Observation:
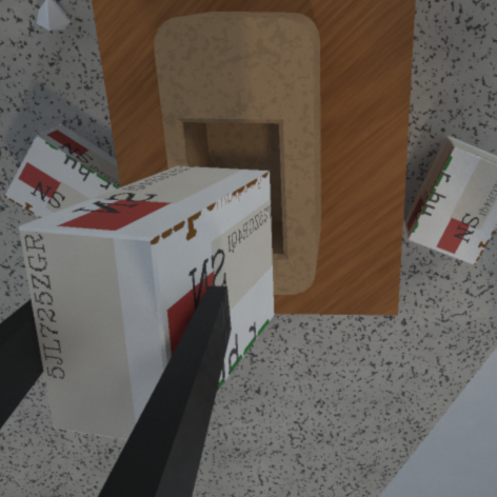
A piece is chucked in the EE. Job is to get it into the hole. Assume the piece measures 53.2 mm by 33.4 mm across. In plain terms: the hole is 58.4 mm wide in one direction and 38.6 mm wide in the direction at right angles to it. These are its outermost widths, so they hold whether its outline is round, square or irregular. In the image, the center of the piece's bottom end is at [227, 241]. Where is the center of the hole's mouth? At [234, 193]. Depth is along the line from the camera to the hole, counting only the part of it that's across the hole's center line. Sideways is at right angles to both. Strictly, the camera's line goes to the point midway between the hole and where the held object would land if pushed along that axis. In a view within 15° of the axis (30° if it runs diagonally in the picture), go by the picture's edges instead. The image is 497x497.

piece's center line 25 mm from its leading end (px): [195, 267]
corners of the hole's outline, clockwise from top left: [181, 123], [278, 124], [283, 256], [195, 255]
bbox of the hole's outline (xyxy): [181, 123, 283, 256]
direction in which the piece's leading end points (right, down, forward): [0.20, -0.28, 0.94]
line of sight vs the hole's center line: 23 deg
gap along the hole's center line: 40.0 mm
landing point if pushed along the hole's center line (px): [247, 201]
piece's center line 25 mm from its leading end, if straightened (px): [211, 275]
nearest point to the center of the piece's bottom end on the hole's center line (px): [212, 231]
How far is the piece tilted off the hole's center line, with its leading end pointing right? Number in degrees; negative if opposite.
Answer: 13
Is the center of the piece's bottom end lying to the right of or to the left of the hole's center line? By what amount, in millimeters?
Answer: 6.2 mm right
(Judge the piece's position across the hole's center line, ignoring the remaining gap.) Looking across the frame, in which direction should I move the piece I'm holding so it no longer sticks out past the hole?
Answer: To the left.
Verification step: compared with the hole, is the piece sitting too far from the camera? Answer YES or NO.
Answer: YES
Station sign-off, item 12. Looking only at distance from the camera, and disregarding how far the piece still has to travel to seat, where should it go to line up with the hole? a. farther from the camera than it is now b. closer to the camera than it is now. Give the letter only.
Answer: b
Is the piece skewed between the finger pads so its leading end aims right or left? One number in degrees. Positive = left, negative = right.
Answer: -12
